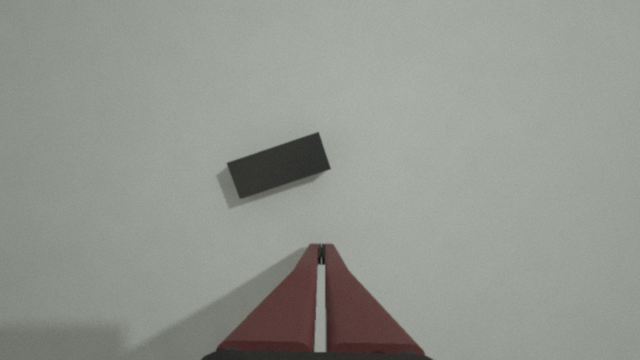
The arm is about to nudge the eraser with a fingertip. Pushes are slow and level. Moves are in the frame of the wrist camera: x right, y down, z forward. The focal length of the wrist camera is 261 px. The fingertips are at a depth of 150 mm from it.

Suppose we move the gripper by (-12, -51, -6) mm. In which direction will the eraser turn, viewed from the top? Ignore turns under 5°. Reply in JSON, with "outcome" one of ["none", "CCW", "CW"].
{"outcome": "CCW"}
